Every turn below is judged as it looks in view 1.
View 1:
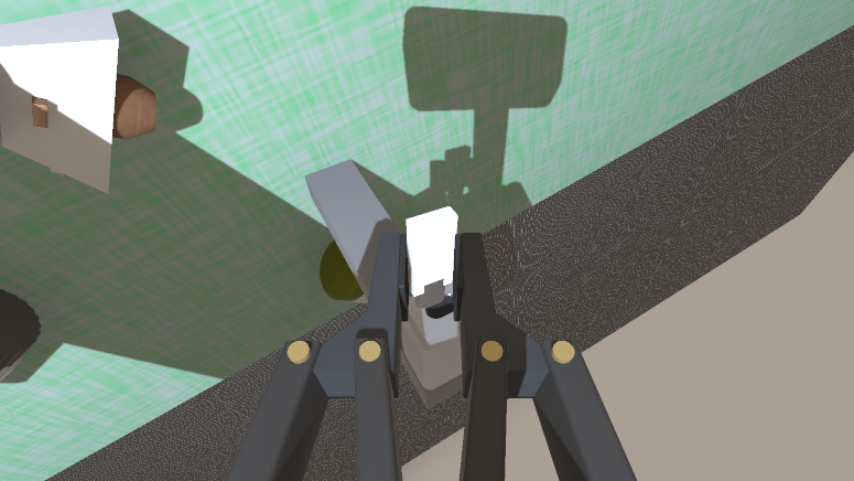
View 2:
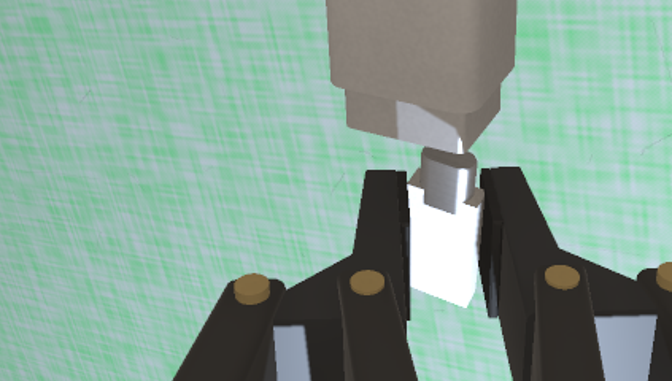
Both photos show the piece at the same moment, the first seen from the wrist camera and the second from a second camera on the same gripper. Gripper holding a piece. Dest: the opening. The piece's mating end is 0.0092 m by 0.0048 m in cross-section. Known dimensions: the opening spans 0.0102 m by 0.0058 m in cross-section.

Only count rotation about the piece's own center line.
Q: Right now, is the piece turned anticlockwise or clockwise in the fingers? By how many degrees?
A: 27.5° anticlockwise

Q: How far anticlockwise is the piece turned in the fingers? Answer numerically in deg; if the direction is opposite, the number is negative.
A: 27.5
